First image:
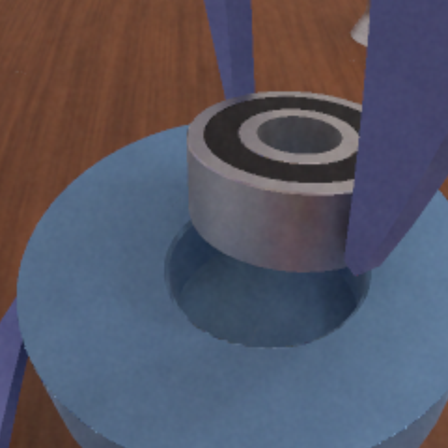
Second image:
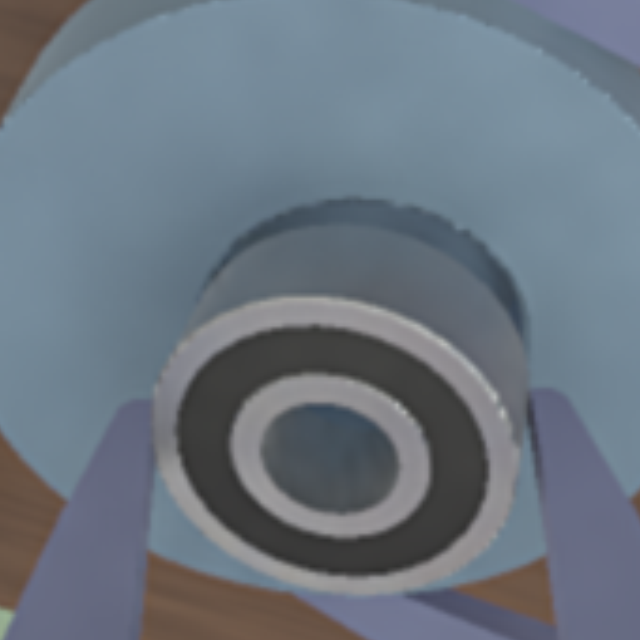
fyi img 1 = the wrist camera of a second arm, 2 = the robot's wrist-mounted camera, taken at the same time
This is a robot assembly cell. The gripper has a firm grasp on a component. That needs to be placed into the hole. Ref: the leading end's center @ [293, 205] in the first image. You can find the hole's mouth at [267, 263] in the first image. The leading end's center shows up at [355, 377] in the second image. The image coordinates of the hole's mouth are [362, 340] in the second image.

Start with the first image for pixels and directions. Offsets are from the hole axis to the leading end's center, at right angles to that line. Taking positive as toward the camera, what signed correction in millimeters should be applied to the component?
+2.7 mm
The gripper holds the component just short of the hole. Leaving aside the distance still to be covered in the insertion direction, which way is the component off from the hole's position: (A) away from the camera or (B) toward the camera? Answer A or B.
A
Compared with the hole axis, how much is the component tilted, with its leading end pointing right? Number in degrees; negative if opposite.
-1.7
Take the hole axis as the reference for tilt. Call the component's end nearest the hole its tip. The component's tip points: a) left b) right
a
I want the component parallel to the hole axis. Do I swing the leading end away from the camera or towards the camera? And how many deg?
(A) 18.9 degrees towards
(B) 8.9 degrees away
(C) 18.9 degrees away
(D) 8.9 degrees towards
B
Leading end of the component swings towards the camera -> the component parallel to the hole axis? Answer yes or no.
no
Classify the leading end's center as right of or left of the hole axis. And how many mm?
right, 4.9 mm
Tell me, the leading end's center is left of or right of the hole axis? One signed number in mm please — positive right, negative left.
4.9
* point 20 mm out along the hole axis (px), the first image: [268, 190]
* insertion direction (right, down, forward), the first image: [0.02, 0.59, 0.81]
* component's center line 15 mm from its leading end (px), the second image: [330, 455]
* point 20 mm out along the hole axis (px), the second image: [352, 447]
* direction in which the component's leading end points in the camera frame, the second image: [0.21, -0.66, 0.72]
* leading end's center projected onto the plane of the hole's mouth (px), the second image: [362, 305]
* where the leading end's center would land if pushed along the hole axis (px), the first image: [291, 254]
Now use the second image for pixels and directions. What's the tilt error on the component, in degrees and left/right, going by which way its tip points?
7.3° right
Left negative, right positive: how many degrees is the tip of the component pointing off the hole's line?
7.3°
